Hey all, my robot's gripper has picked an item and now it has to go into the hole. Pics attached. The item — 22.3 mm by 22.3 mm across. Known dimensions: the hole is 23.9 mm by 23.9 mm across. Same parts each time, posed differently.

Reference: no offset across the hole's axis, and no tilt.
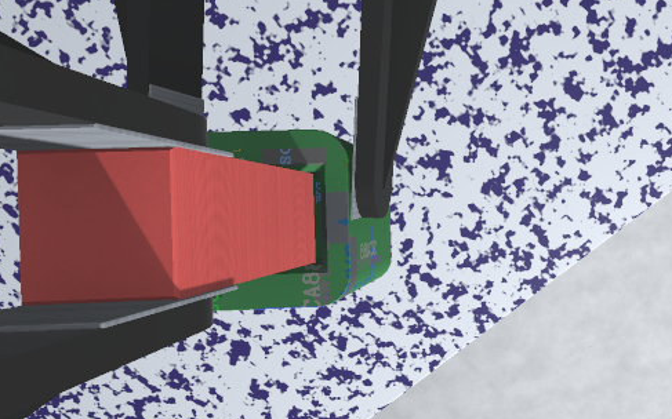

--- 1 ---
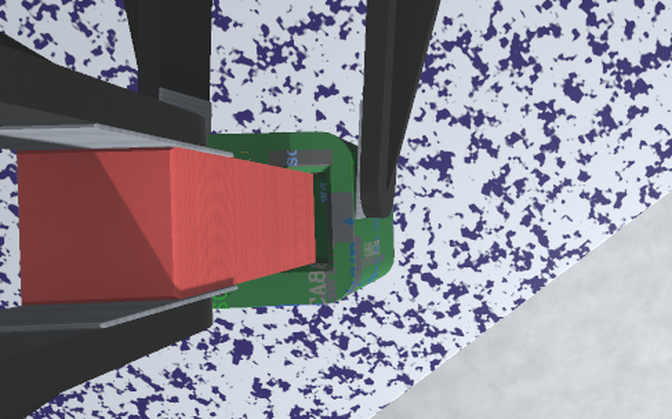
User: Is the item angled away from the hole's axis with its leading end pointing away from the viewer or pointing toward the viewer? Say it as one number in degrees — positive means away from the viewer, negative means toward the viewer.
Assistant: 0
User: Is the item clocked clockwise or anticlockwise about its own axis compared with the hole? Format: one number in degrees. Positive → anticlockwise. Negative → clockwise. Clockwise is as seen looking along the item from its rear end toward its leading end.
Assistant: 0
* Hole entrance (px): [277, 219]
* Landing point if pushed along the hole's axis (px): [276, 219]

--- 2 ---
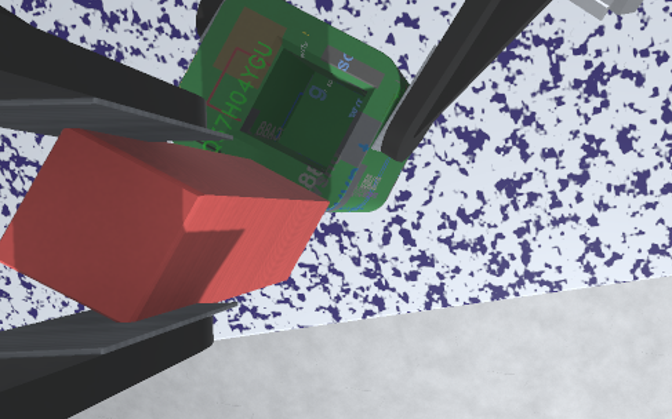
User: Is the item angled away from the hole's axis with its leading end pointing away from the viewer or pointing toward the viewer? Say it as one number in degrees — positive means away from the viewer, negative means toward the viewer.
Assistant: 0
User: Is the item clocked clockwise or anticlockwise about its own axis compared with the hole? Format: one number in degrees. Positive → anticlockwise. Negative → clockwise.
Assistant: -1
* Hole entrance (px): [301, 109]
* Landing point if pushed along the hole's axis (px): [270, 219]

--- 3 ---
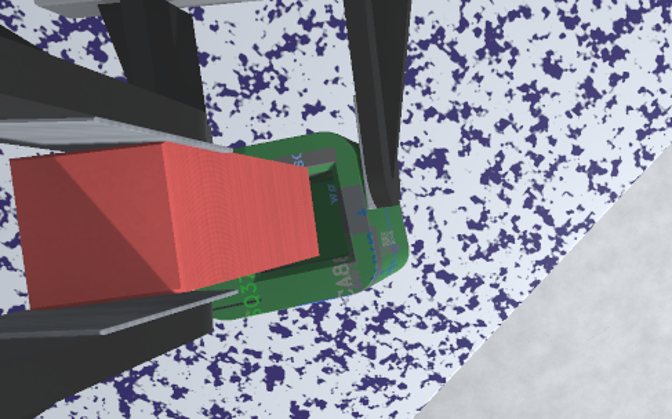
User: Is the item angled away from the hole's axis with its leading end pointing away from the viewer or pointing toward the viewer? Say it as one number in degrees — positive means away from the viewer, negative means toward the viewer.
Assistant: 0
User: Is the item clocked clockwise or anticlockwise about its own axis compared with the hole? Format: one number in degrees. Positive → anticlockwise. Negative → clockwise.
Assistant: -4
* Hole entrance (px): [294, 221]
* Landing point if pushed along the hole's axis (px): [284, 216]

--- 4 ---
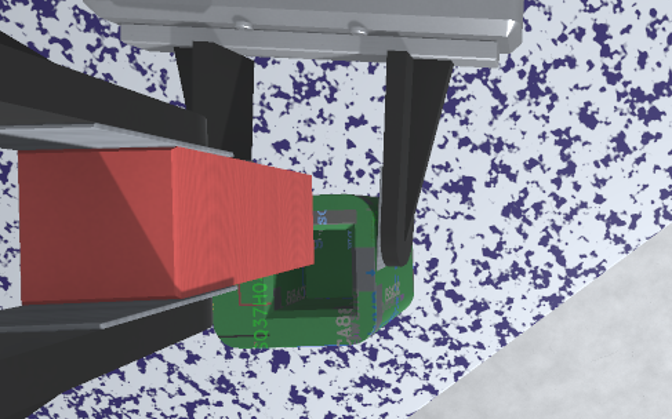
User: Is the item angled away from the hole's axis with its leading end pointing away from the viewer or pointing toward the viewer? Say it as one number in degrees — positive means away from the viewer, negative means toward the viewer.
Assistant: +4
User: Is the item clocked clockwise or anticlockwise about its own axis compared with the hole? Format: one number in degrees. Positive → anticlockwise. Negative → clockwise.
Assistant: 0
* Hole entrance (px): [309, 270]
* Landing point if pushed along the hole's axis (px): [308, 219]

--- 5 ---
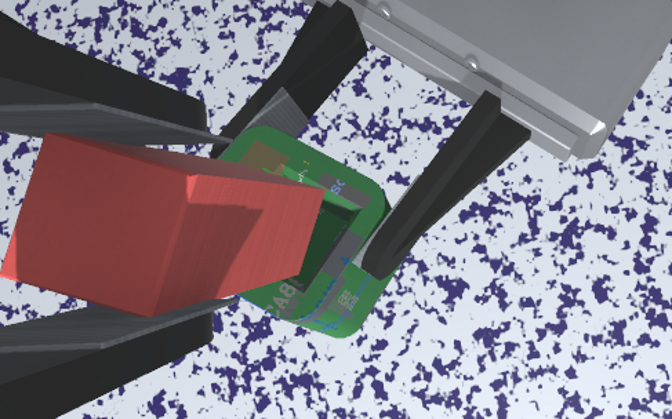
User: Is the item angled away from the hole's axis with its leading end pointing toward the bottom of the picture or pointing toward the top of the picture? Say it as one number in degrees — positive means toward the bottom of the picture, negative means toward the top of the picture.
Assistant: -19
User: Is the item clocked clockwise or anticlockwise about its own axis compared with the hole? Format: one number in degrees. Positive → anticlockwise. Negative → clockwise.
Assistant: +12
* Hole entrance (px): [291, 225]
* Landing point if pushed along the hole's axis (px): [289, 234]

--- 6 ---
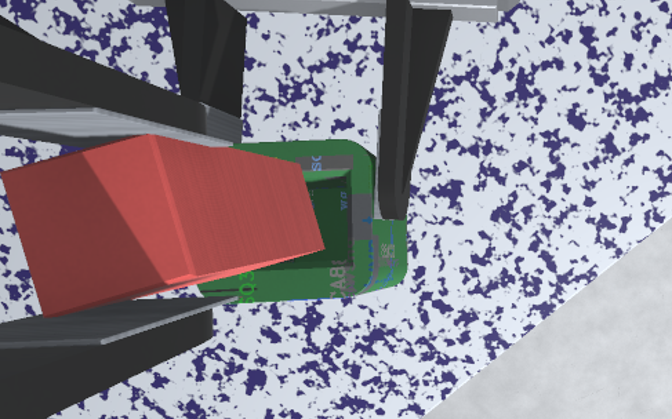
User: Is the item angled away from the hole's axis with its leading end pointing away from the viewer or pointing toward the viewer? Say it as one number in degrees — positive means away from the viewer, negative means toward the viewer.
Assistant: +2
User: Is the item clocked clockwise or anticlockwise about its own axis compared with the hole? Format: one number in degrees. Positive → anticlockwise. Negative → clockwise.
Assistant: +14
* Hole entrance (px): [302, 219]
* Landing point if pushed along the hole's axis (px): [294, 222]

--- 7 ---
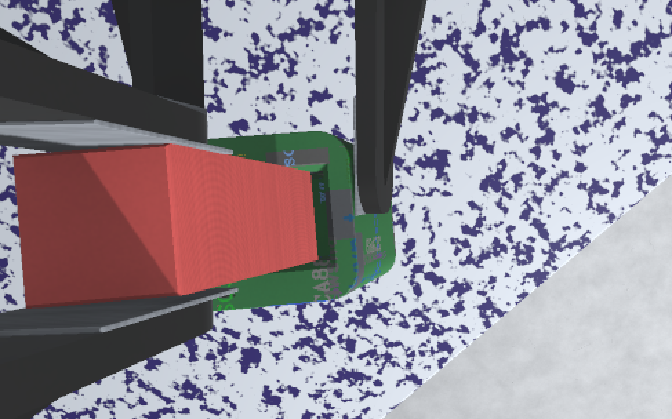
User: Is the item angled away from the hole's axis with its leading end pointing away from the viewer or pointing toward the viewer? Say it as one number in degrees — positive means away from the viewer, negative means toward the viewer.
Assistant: 0
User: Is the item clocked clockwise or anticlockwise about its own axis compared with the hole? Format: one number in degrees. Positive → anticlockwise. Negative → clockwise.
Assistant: 0
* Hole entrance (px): [278, 219]
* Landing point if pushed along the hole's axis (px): [279, 219]
